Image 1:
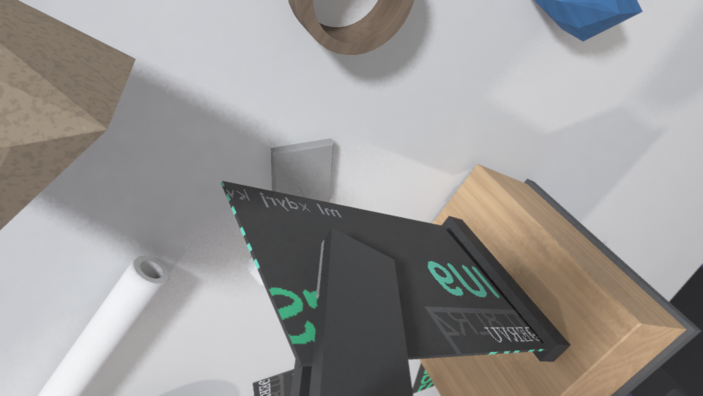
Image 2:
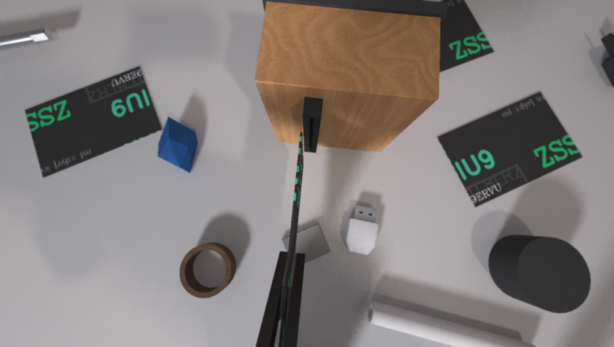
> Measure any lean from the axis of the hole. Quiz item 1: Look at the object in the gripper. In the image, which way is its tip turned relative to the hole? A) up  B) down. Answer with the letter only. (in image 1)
A
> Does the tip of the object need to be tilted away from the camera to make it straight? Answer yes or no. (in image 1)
no
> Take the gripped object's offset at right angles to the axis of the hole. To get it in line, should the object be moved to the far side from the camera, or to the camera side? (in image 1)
To the far side from the camera, 6 mm.
